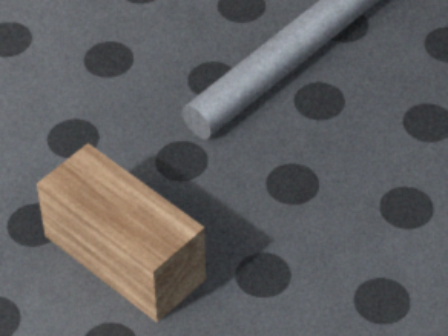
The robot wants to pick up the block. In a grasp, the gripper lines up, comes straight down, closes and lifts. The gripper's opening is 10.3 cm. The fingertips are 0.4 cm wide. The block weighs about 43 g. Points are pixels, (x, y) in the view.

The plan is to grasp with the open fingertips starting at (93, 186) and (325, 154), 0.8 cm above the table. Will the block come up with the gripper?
No.
